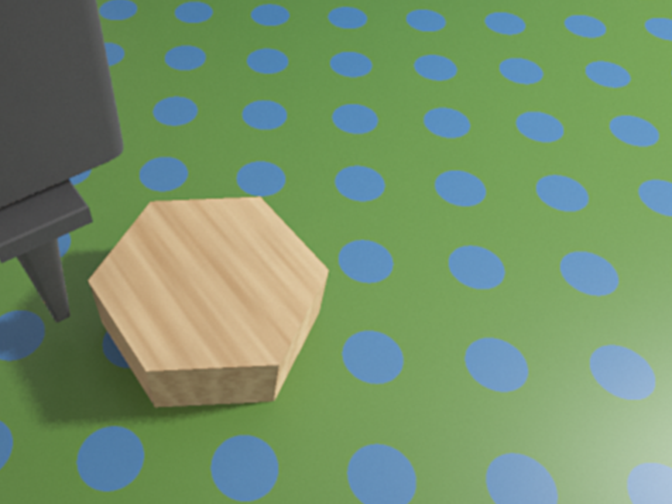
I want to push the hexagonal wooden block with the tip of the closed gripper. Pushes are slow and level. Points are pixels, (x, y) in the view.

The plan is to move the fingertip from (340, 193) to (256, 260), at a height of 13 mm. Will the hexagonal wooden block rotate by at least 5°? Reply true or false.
false
